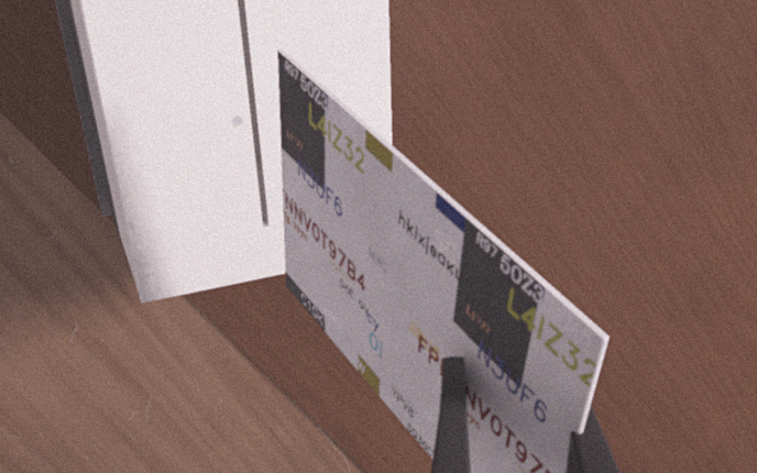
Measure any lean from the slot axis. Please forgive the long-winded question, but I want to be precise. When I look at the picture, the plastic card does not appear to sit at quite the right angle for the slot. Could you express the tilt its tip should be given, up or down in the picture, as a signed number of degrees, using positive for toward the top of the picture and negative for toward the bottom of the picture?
-9°

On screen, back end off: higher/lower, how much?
Lower, 9°

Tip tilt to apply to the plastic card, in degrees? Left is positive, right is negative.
-12°

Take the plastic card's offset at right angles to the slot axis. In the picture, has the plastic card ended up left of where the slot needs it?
Yes
